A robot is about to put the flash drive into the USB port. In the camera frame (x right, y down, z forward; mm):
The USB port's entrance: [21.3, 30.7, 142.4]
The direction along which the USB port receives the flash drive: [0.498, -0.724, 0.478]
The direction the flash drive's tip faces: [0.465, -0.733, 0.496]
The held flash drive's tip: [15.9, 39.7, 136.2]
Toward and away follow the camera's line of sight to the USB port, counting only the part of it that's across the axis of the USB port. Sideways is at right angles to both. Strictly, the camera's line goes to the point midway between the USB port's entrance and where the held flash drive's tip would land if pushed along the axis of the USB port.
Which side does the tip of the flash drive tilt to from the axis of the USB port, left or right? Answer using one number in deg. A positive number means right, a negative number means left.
-2

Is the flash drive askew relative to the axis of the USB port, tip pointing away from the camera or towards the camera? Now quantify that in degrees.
away, 1°

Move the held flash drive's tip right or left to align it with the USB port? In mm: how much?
left, 0.7 mm
